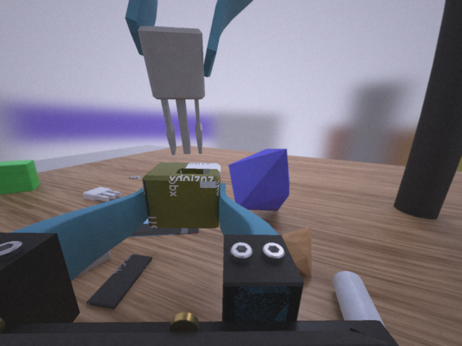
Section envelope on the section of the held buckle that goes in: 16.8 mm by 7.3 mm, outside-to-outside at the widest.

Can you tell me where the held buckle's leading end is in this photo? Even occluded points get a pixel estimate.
(187, 150)
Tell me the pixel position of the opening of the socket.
(193, 171)
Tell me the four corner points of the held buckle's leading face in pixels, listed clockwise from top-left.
(173, 147), (201, 146), (202, 153), (171, 155)
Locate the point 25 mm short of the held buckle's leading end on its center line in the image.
(181, 102)
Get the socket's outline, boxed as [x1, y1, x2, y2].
[175, 168, 210, 174]
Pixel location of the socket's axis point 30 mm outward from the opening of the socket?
(191, 116)
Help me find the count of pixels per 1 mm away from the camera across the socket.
0.6
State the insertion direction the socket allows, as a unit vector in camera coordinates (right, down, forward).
[-0.03, 0.94, 0.34]
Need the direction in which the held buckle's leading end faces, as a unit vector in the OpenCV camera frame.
[-0.05, 0.76, 0.65]
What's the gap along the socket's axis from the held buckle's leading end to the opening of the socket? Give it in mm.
13 mm
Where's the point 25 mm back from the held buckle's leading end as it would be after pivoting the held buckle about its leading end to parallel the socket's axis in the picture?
(184, 99)
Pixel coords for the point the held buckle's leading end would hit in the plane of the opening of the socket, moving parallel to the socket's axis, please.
(188, 173)
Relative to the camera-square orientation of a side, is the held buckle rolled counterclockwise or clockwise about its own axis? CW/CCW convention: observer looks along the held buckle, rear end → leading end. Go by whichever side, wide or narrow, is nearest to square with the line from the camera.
clockwise
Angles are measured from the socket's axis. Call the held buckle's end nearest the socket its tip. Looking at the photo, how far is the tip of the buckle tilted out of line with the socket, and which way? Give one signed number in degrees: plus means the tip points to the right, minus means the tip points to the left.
3°
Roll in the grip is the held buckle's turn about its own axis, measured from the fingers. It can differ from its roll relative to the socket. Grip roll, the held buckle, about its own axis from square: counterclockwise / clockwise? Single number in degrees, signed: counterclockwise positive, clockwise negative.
5
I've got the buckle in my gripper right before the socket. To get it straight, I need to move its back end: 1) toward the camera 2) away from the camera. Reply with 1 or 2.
2
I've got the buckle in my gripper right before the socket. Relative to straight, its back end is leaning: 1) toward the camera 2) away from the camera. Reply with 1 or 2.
1
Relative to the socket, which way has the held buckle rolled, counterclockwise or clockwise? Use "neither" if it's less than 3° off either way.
counterclockwise
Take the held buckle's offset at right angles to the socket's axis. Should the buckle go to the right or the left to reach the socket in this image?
The right
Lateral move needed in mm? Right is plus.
3 mm
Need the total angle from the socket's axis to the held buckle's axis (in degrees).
21°
